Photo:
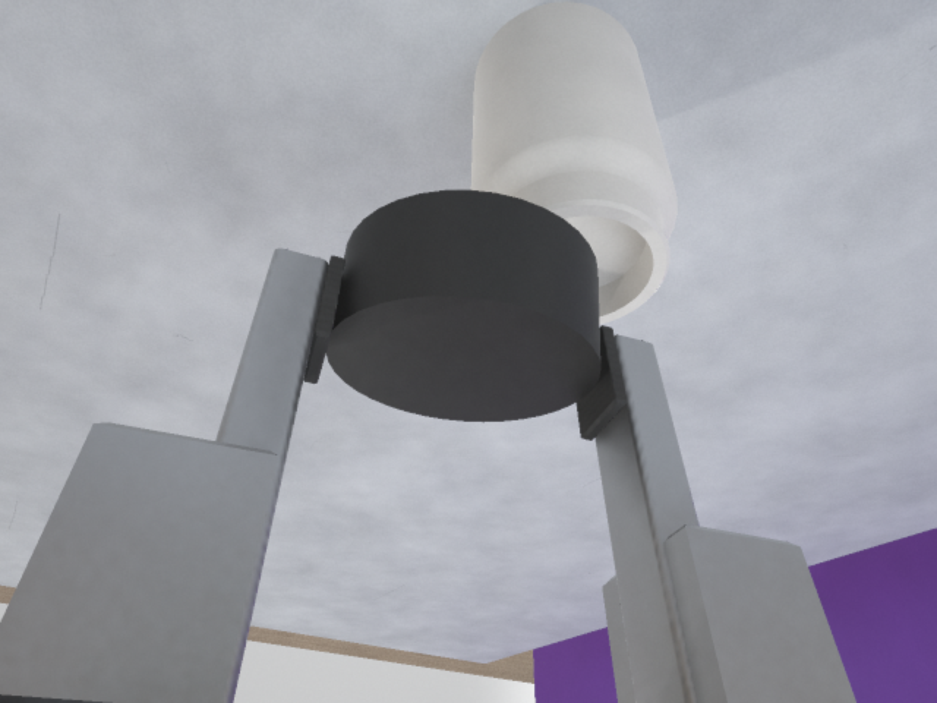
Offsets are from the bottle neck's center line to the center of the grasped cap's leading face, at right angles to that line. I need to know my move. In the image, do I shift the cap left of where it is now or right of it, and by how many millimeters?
Right of it, 21 mm

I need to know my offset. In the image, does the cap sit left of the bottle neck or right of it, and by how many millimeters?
Left of it, 21 mm

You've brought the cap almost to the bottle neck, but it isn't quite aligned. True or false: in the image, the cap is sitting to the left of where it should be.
True

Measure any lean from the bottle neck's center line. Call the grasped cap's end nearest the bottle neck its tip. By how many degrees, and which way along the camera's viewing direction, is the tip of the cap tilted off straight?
9° toward the camera

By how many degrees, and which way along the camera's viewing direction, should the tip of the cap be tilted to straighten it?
9° away from the camera

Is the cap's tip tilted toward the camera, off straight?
Yes.

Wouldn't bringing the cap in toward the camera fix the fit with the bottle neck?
No

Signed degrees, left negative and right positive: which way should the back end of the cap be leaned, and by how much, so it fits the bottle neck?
+4°
